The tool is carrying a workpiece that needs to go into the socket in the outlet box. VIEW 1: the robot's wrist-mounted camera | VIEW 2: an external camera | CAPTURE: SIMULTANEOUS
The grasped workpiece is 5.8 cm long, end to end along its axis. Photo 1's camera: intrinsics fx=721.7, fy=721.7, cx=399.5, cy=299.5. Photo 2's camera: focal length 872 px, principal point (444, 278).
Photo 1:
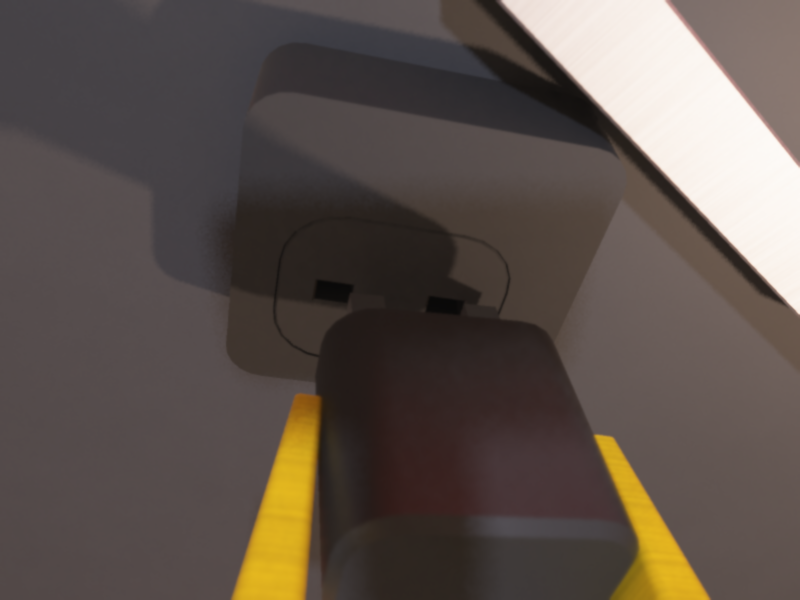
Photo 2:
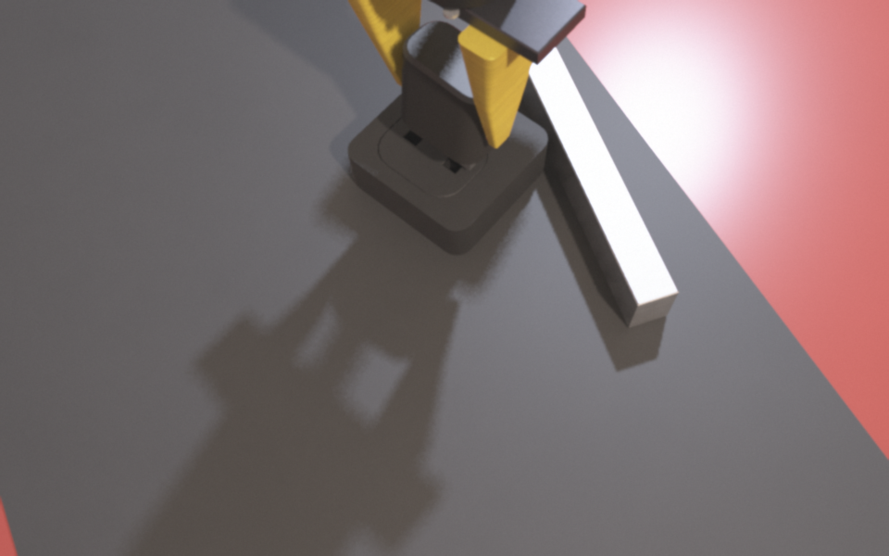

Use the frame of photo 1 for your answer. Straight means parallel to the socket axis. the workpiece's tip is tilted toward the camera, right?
no
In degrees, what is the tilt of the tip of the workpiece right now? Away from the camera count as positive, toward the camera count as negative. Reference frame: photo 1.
+2°
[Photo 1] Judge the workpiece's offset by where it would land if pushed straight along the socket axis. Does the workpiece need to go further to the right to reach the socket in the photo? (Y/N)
N
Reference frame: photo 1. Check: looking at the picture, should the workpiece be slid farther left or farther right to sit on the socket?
Farther left
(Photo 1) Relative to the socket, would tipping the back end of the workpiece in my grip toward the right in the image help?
No
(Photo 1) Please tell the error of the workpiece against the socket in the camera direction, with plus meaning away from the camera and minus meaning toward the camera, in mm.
-1.2 mm
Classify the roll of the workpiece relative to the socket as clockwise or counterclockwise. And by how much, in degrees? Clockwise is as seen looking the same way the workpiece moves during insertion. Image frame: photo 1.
0 degrees
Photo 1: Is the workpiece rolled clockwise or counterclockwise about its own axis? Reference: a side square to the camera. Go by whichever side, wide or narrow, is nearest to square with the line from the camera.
clockwise
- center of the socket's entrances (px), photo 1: (389, 301)
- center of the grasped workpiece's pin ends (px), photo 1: (421, 306)
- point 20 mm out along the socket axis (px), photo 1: (392, 374)
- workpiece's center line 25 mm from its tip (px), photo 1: (442, 400)
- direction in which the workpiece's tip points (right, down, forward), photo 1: [-0.11, -0.61, 0.79]
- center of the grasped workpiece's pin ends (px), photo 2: (446, 149)
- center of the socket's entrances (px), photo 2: (432, 151)
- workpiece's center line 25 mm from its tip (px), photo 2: (450, 113)
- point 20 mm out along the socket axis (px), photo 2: (430, 122)
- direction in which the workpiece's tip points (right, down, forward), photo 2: [-0.07, 0.43, 0.90]
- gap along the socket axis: 3.6 mm
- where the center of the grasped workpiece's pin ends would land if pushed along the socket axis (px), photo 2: (446, 153)
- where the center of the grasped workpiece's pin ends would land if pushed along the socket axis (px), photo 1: (420, 294)
